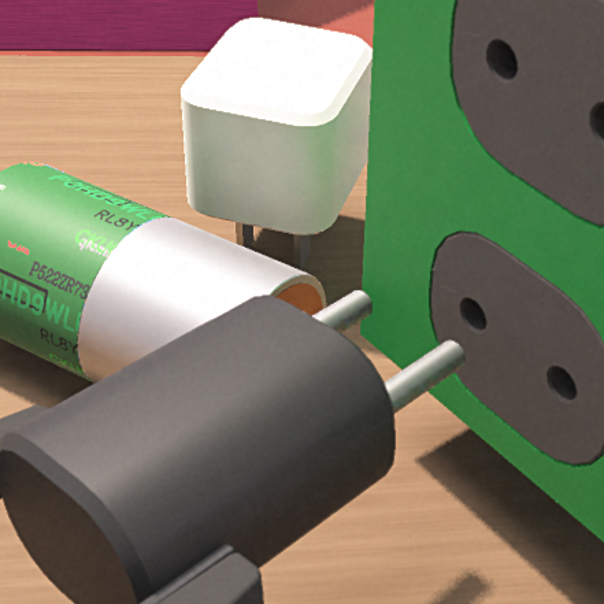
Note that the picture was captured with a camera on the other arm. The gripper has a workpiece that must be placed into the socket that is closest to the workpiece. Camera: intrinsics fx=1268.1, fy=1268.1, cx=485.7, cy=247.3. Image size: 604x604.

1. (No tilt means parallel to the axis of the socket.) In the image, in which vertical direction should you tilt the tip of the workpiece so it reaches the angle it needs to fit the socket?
Down

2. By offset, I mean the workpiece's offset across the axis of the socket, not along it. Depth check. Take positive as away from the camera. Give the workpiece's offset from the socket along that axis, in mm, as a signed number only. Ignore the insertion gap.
+8

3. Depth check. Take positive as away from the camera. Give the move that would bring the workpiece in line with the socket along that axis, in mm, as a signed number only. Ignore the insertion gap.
-8

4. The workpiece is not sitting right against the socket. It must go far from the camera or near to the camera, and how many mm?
Near to the camera, by 8 mm.

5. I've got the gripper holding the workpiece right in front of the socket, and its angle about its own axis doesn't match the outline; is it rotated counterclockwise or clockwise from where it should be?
It's rotated 6° counterclockwise from where it should be.

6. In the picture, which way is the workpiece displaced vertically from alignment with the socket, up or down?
Up

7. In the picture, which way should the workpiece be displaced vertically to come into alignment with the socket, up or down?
Down

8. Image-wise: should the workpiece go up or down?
Down

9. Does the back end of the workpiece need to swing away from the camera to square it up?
Yes
